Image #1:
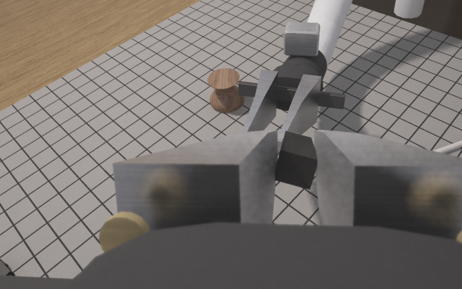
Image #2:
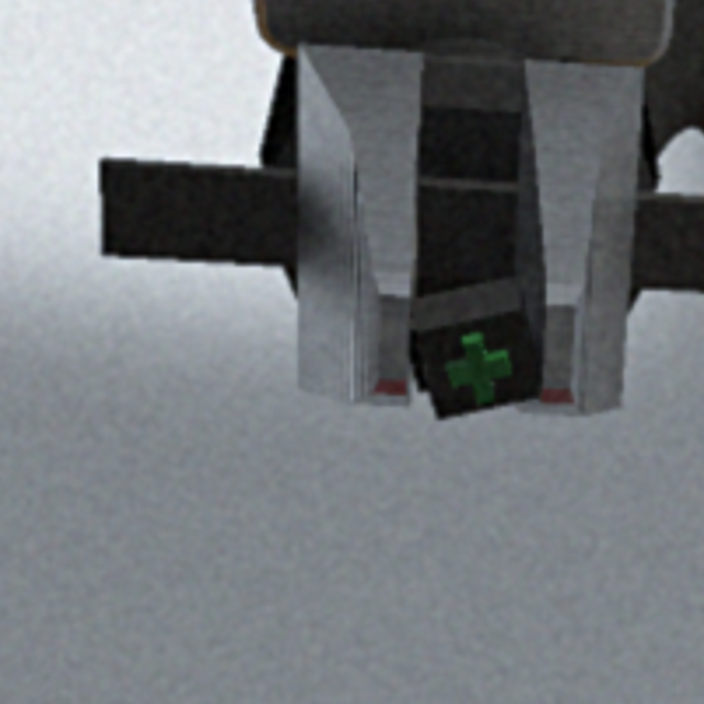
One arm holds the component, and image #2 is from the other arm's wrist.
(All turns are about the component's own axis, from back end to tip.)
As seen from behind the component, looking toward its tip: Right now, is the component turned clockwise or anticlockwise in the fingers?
Clockwise
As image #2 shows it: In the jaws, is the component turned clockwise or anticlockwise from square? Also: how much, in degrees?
Anticlockwise, 15°
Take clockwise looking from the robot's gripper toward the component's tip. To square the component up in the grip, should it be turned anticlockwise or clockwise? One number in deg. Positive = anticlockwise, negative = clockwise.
15
